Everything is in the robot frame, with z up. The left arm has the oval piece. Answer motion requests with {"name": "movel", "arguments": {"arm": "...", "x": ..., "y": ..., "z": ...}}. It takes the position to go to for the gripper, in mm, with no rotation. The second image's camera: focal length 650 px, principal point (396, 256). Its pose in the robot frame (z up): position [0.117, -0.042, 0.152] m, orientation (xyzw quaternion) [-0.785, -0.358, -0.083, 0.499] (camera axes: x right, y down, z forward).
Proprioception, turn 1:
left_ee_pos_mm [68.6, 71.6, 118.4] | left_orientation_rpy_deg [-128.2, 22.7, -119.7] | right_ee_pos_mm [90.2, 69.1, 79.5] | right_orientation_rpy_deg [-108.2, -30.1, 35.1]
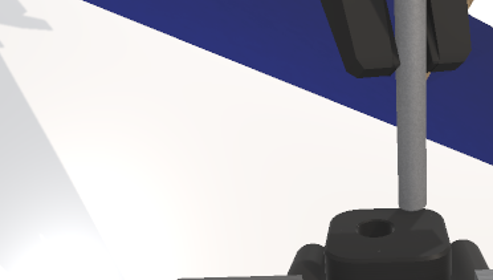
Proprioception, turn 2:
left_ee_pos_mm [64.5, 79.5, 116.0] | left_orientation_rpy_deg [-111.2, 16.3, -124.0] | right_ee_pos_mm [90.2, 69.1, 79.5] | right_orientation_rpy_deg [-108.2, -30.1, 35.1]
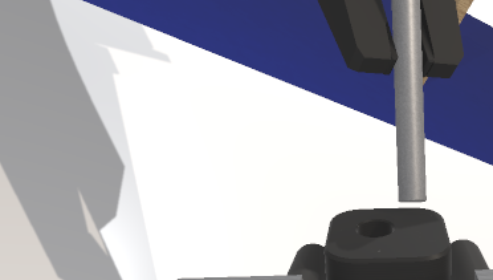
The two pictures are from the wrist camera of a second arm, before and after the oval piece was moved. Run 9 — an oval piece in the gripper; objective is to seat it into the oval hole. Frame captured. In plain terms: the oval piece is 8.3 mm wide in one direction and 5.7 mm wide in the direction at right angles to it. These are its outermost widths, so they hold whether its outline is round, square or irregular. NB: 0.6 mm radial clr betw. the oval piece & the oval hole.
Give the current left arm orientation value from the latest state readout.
[-111.2, 16.3, -124.0]

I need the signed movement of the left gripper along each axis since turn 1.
[-4.1, 7.9, -2.4]
